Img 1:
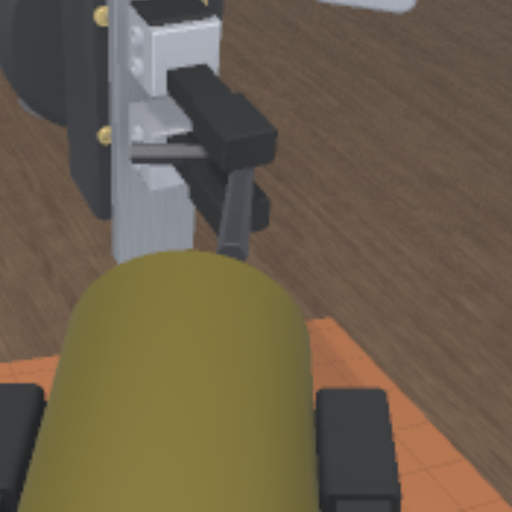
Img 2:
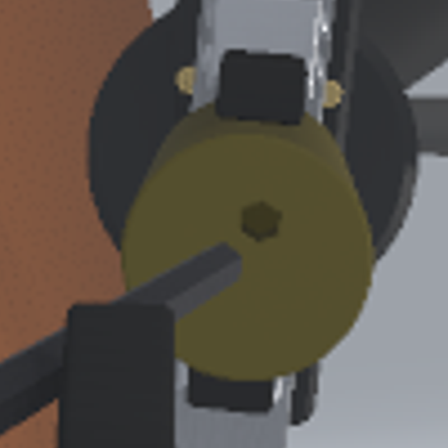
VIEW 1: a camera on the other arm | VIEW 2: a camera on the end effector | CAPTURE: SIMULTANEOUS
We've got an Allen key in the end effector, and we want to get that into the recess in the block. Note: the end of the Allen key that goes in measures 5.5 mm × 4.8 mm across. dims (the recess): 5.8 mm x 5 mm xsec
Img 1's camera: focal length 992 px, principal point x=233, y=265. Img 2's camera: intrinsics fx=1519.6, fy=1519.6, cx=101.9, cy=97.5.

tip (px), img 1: x=231, y=257
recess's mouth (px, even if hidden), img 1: x=226, y=342
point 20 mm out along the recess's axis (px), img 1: x=230, y=263
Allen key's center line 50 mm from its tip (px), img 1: x=240, y=183
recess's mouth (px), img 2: x=260, y=222
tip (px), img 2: x=222, y=264
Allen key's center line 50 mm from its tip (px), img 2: x=62, y=360
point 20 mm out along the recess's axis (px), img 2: x=259, y=252
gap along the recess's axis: 28.2 mm
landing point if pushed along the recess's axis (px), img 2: x=228, y=220
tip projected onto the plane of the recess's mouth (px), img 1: x=225, y=365
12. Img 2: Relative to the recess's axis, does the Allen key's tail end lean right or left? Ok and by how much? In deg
left, 15 degrees
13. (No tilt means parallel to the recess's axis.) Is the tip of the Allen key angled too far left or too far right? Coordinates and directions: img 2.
Too far right
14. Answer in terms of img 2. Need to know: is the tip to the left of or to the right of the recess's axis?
left
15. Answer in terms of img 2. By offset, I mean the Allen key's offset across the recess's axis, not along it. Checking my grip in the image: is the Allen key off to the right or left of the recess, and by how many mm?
Left, 4.4 mm
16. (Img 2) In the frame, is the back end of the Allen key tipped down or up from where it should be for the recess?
up
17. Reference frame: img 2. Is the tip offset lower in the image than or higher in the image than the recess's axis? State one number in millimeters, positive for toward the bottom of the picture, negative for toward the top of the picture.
-0.2
